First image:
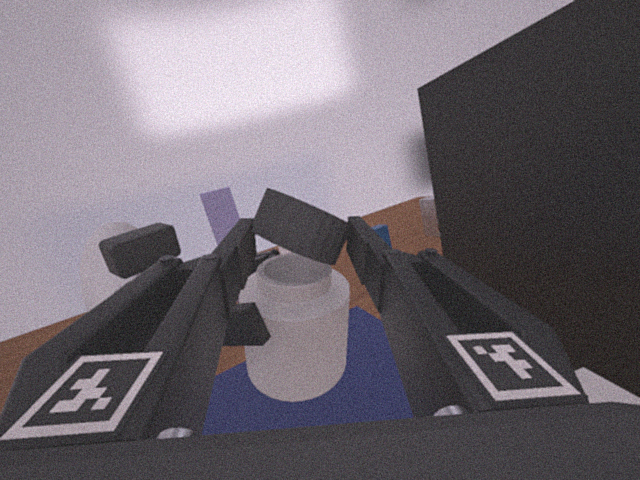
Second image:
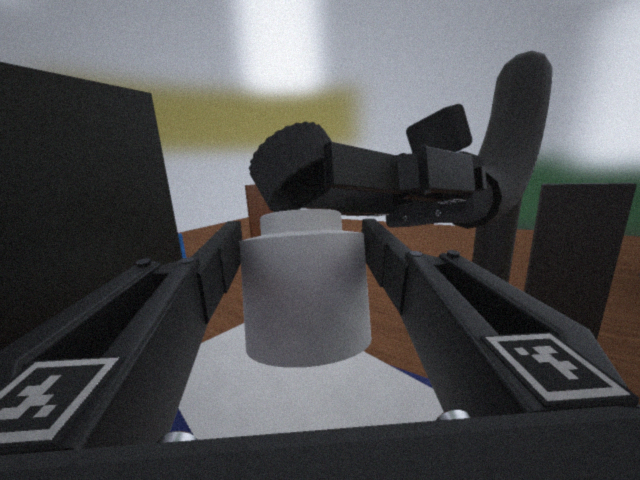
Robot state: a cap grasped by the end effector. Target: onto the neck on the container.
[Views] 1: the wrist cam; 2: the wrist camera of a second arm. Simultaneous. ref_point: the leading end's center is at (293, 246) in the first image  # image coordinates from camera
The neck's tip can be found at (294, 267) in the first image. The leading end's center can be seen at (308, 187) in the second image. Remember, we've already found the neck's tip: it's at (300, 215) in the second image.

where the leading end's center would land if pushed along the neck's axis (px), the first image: (294, 272)
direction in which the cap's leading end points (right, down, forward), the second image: [0.51, 0.83, -0.22]

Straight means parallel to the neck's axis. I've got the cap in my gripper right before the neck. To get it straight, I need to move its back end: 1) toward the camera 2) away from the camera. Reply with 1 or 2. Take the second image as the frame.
1

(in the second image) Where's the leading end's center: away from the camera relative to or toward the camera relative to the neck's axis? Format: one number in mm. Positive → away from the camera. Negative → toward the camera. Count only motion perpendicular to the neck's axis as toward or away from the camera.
+3

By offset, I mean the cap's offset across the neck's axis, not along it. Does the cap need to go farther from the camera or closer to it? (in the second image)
Closer to the camera, by 3 mm.

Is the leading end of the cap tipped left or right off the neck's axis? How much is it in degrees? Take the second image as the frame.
26.0 deg right

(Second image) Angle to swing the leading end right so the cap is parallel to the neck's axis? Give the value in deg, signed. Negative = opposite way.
-26.0
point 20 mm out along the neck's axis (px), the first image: (293, 238)
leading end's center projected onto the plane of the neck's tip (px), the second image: (310, 215)

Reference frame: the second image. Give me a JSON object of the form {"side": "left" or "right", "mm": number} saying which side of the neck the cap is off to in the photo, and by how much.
{"side": "right", "mm": 6}
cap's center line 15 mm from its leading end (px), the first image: (303, 223)
